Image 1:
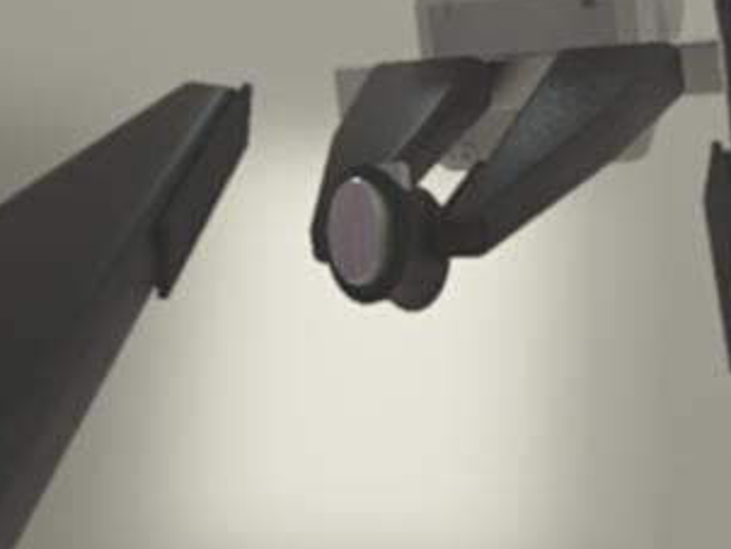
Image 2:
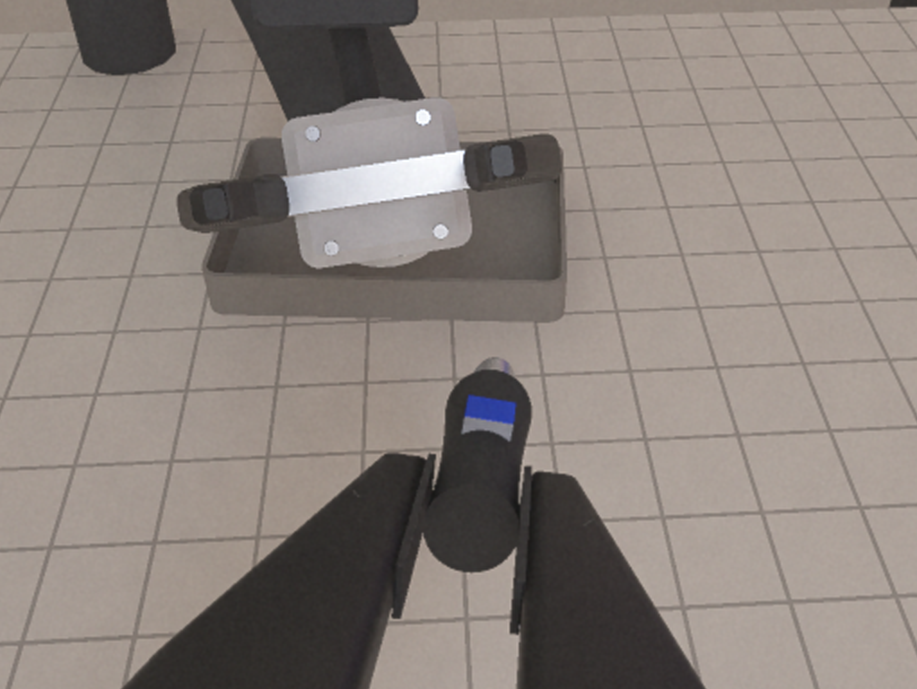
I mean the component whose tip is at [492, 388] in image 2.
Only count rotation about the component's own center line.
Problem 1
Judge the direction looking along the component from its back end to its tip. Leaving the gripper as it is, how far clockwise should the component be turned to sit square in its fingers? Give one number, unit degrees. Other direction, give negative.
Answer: -3
